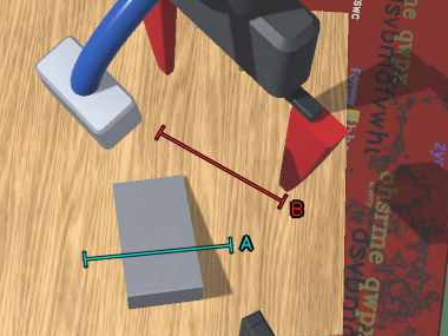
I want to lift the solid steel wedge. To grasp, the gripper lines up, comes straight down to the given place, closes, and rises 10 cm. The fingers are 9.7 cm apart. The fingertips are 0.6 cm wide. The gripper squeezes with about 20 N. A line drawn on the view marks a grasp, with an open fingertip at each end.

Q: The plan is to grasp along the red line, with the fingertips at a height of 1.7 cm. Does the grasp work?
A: No
